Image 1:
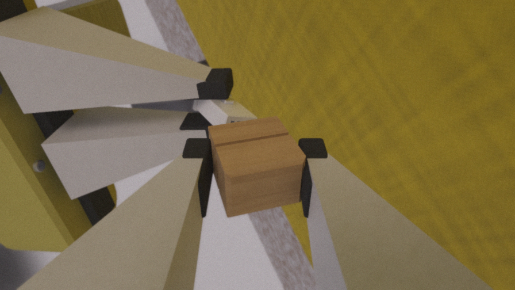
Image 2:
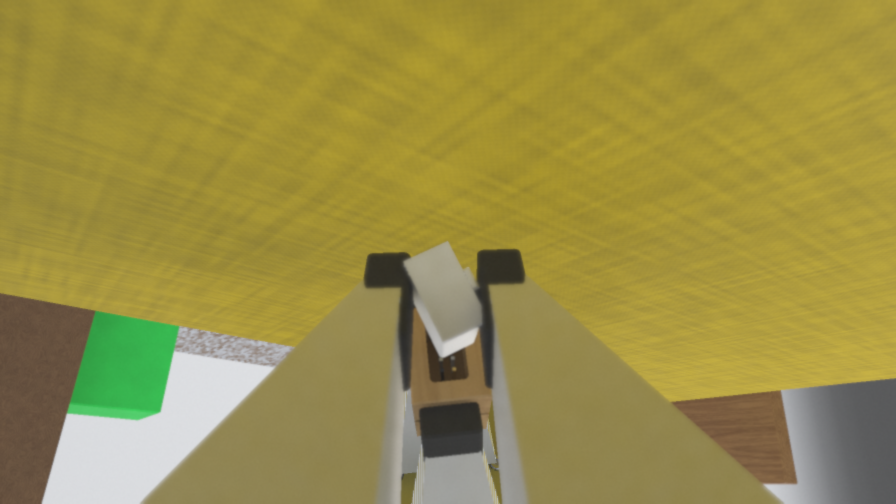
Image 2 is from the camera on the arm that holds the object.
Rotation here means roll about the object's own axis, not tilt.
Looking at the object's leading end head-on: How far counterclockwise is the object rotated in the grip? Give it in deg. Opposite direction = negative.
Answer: -24

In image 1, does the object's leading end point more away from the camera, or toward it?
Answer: toward

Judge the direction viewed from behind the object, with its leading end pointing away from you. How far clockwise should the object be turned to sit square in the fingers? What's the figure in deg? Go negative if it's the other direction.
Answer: 24

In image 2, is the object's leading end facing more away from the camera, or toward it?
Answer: away

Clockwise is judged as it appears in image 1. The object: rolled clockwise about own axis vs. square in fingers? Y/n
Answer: yes
